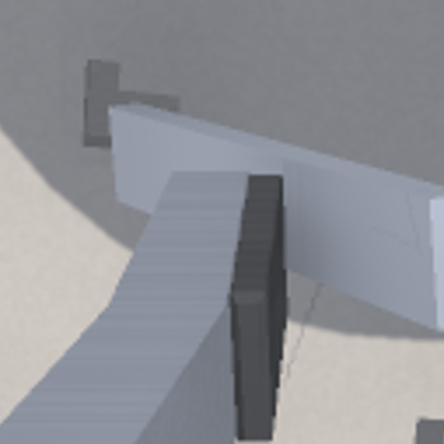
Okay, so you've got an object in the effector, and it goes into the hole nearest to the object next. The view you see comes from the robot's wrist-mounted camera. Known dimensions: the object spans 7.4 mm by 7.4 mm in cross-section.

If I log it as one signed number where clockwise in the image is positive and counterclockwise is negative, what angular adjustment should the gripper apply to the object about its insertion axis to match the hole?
7°
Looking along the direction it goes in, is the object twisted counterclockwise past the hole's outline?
Yes.
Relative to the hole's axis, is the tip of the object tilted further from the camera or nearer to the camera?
Further
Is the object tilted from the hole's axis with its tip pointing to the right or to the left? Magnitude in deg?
Left, 19 degrees
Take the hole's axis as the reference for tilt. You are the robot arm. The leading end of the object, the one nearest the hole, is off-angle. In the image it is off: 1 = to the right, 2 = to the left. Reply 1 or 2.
2
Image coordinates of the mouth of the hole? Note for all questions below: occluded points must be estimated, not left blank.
(132, 107)
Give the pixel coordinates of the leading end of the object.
(158, 148)
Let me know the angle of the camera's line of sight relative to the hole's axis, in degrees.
24 degrees
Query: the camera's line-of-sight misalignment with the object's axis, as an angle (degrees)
19 degrees
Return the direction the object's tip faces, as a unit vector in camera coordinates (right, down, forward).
[-0.43, -0.14, 0.89]
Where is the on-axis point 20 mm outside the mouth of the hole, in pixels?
(100, 215)
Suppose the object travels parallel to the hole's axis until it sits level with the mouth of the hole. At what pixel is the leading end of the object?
(166, 114)
